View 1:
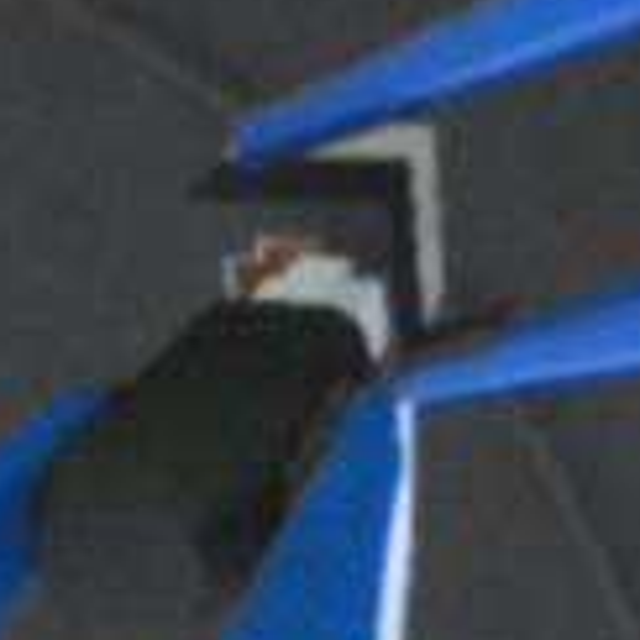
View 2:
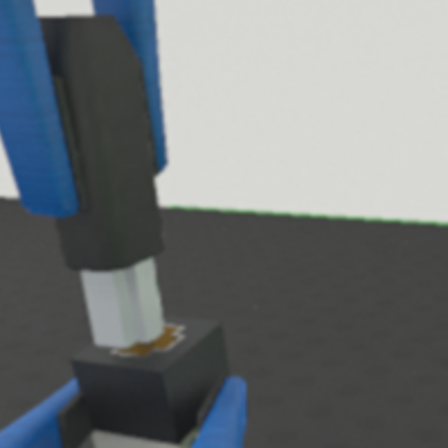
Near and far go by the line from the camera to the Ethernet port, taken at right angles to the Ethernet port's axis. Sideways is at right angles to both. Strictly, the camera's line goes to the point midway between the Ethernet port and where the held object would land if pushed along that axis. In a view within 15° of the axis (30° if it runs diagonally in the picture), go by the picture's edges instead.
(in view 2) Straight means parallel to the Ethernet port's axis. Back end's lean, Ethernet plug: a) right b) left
a

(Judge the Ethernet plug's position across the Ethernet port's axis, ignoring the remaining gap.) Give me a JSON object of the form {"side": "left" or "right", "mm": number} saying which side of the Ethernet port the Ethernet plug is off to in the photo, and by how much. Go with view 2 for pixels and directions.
{"side": "left", "mm": 3}

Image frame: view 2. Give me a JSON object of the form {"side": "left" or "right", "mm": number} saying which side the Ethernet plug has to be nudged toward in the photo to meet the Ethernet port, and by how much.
{"side": "right", "mm": 3}

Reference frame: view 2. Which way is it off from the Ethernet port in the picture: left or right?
Left

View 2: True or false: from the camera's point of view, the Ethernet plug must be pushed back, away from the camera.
True

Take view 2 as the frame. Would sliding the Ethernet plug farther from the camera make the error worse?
No

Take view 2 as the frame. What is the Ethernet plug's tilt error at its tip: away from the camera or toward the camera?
The tip is off by 3° toward the camera.
